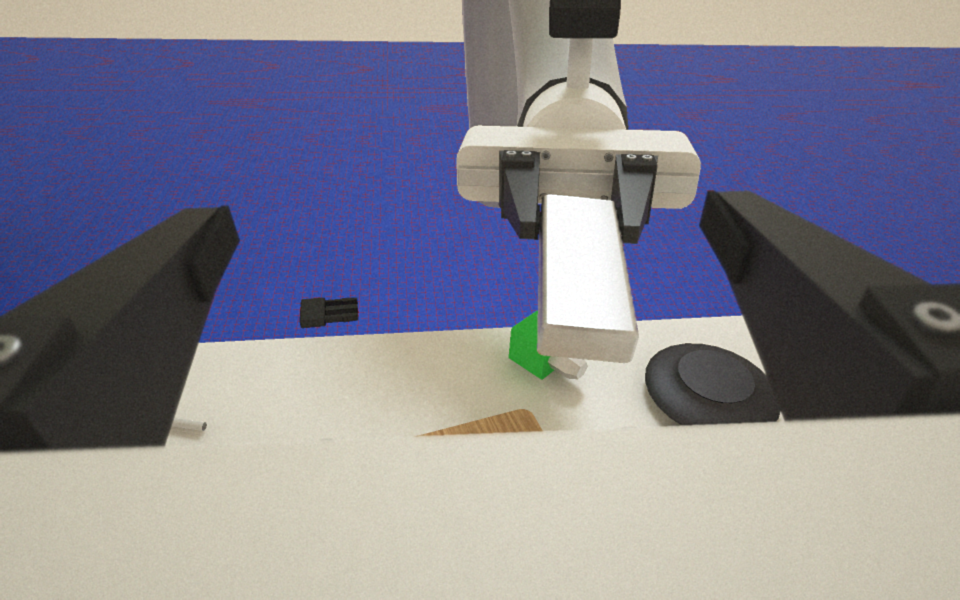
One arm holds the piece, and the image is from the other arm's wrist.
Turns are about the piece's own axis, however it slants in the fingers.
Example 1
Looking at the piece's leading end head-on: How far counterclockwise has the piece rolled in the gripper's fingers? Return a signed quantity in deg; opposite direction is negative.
-4
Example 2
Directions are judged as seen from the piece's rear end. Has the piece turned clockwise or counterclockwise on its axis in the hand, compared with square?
counterclockwise
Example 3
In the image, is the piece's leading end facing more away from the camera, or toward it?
toward
